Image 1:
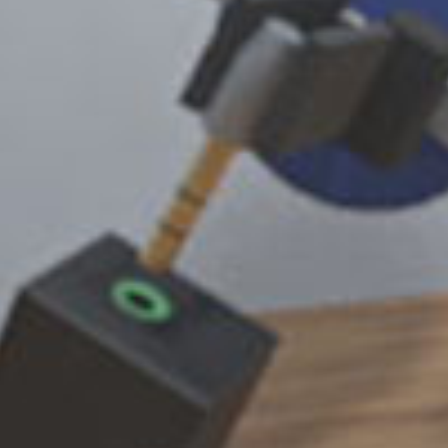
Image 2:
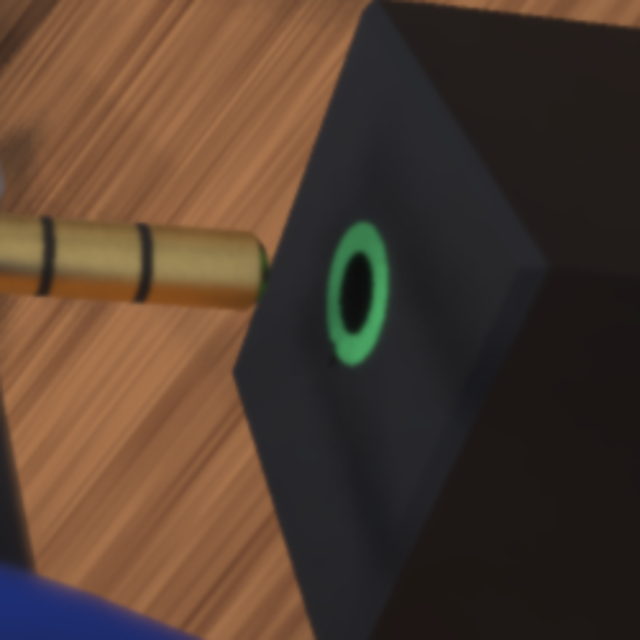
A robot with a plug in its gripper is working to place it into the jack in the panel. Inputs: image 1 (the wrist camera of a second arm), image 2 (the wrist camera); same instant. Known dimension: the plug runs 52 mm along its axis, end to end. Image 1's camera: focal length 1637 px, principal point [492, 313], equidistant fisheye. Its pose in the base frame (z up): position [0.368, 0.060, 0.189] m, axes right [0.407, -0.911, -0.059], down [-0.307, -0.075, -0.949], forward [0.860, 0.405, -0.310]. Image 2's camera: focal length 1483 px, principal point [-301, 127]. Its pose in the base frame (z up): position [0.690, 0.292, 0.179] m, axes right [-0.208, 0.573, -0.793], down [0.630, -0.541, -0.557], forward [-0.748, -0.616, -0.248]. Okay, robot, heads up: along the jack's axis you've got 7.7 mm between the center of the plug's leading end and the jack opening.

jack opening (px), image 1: [140, 301]
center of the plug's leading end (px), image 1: [152, 266]
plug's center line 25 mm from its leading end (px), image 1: [213, 156]
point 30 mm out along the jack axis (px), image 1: [203, 167]
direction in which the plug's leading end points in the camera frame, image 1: [-0.52, 0.77, 0.37]
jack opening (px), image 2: [356, 293]
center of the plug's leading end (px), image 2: [258, 271]
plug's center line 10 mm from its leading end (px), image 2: [130, 262]
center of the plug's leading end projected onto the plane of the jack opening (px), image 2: [358, 284]
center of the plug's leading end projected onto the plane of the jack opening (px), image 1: [136, 299]

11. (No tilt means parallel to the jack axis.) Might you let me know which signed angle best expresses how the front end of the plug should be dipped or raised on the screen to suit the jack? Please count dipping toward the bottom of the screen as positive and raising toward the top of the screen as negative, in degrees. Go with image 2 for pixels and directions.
+3°

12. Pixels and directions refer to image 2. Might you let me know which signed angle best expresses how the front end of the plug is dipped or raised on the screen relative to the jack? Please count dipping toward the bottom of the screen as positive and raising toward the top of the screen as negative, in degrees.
-3°

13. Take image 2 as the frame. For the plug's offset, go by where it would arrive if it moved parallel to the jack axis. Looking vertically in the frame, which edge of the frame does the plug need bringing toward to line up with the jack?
The bottom edge

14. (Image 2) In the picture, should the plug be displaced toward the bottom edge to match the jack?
Yes
